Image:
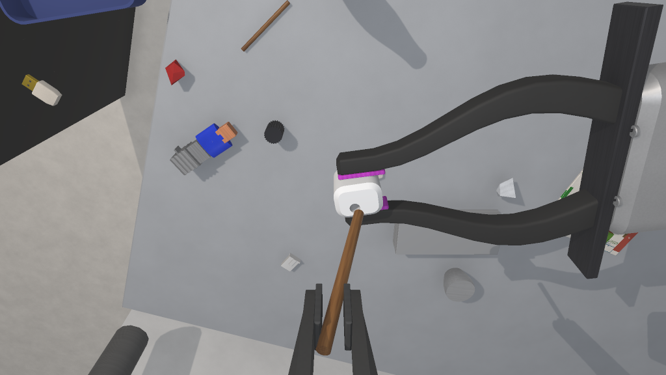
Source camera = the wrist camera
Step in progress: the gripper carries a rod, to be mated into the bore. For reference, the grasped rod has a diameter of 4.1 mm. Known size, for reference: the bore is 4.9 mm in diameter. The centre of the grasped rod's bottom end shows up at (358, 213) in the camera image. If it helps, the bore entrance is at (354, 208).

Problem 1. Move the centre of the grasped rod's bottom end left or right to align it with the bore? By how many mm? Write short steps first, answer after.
Tip at (358, 213), bore at (354, 208)
Gap along the axis ≈ 18.0 mm
Pushed straight in, it lands at (356, 191)
Its miss has a component of 3.2 px right
Scale that way ≈ 2.2 px/mm
Offset = 3.2 / 2.2 = 1.5 mm
Answer: left, 1.5 mm

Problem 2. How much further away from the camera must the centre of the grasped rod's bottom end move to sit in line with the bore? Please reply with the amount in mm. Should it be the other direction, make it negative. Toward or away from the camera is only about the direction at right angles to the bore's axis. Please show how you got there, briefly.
Tip at (358, 213), bore at (354, 208)
Gap along the axis ≈ 18.0 mm
Pushed straight in, it lands at (356, 191)
Its miss has a component of 16.2 px towards the camera
Scale that way ≈ 1.89 px/mm
Offset = 16.2 / 1.89 = 8.6 mm
Answer: 8.6

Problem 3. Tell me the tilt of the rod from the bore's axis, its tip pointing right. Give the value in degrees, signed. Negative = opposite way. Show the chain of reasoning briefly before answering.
Tip at (358, 213)
50 mm back along its center line: (334, 309)
If it were straight, that would be at (369, 306)
The difference has a component of 35.6 px left
At about 3.39 px/mm, that's 35.6 / 3.39 = 10.5 mm
Its tail end leans asin(10.5 / 50) = 12° that way, so its tip points right
Answer: 12

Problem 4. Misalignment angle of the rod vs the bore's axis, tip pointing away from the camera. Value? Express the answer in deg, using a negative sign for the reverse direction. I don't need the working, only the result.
-1

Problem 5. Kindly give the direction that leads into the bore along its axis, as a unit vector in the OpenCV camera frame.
[0.00, -0.48, 0.88]

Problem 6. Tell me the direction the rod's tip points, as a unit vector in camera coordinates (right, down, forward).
[0.21, -0.51, 0.83]

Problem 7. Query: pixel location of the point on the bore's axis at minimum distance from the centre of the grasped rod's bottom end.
(357, 231)

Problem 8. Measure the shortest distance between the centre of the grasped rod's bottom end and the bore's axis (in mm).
8.7 mm
